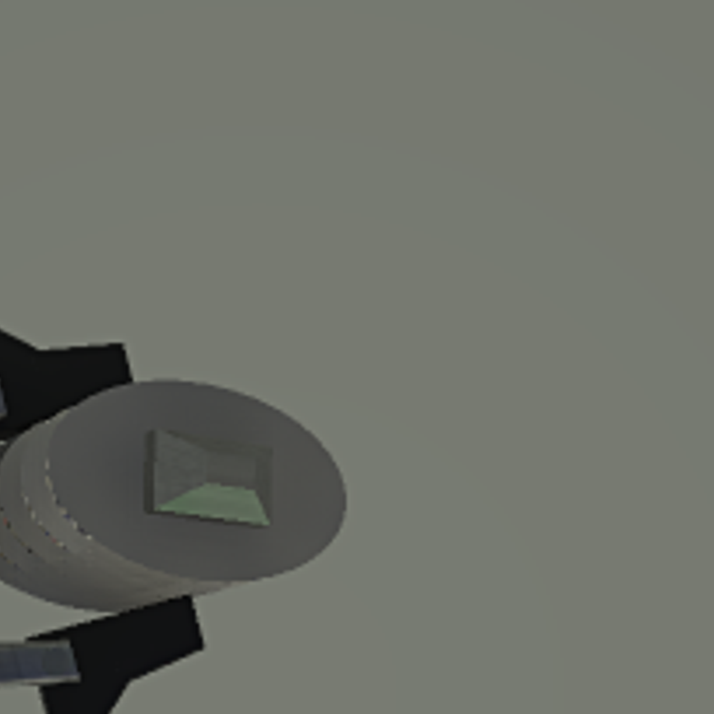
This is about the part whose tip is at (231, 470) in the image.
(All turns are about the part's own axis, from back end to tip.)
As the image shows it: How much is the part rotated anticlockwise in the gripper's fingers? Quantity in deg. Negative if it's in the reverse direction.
-19

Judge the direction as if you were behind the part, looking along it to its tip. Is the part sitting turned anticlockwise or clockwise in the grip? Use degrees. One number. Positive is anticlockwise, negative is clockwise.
+19

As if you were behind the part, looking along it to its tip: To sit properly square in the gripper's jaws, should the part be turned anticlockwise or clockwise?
clockwise
